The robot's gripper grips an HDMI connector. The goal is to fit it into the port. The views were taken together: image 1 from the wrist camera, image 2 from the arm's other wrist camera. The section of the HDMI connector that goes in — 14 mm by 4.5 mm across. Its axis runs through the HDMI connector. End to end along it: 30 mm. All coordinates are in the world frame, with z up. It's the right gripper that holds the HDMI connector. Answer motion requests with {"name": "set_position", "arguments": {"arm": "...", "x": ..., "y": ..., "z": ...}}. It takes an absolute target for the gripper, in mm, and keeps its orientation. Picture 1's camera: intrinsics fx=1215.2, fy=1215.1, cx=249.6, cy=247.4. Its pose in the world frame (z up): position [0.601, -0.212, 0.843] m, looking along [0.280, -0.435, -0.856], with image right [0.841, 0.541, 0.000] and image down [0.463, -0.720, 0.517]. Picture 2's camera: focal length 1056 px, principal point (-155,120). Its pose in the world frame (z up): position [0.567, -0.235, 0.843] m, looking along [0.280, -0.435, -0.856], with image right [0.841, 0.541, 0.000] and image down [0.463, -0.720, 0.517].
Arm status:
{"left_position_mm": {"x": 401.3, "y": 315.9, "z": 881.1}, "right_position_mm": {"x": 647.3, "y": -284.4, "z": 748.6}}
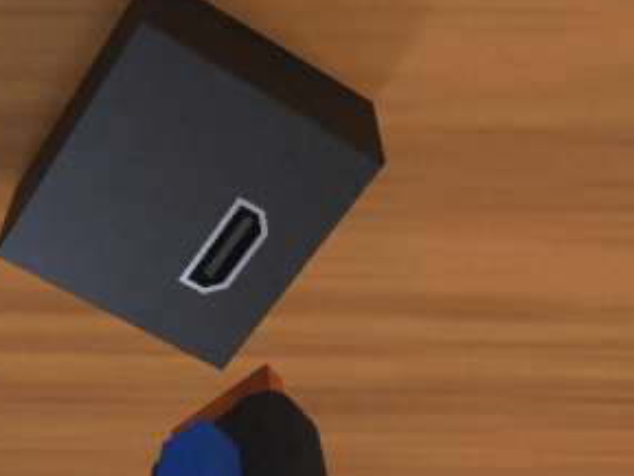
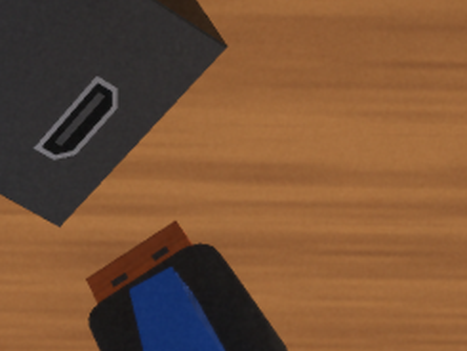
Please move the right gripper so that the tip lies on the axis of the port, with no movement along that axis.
{"name": "set_position", "arguments": {"arm": "right", "x": 646.7, "y": -285.1, "z": 748.6}}
